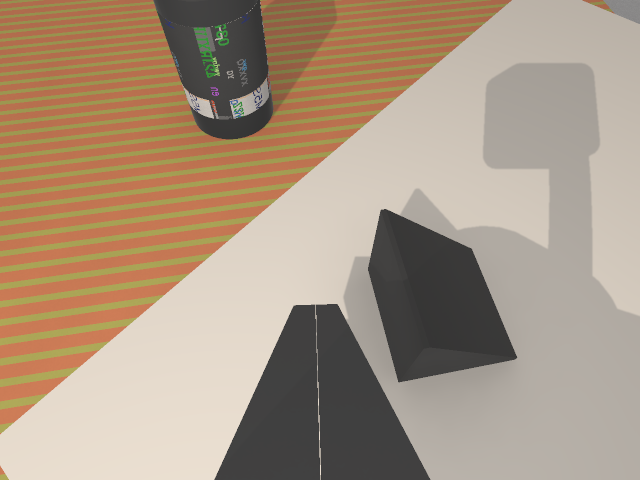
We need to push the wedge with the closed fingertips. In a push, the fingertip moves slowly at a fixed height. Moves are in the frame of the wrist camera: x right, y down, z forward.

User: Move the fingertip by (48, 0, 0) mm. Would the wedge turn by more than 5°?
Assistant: Yes.

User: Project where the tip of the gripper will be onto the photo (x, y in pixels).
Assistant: (463, 322)

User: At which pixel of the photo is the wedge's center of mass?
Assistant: (429, 300)

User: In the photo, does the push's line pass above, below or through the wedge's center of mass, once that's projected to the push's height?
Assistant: Below it
